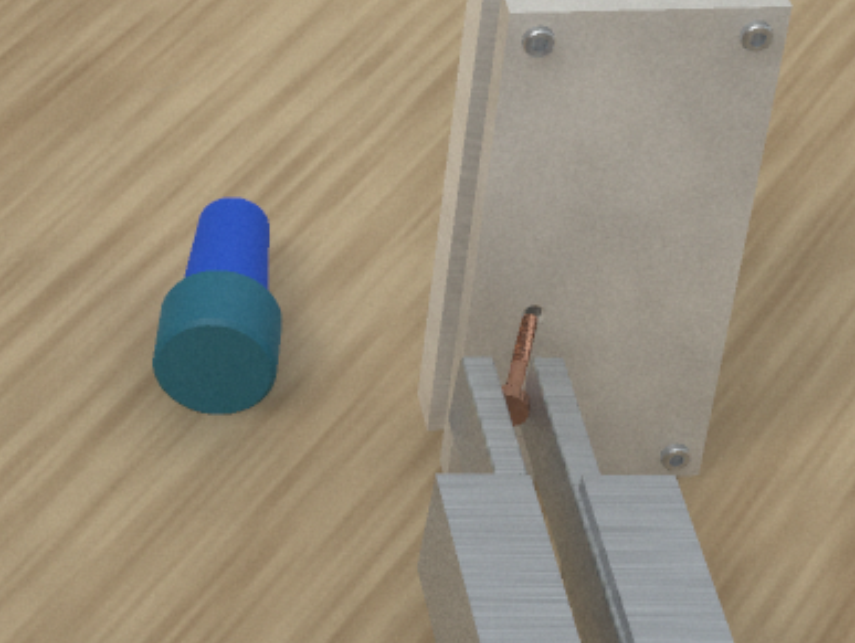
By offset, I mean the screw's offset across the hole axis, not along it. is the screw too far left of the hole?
yes
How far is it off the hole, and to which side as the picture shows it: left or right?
0.9 mm to the left
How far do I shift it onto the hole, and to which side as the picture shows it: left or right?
0.9 mm to the right
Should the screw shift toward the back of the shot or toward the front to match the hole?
Toward the back
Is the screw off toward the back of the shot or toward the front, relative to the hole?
Toward the front
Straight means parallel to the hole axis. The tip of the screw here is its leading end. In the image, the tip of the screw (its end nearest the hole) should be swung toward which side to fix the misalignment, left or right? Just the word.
left
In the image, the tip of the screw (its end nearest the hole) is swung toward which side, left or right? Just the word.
right
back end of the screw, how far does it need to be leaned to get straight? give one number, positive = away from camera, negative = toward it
+7°
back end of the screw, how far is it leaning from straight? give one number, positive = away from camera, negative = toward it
-7°
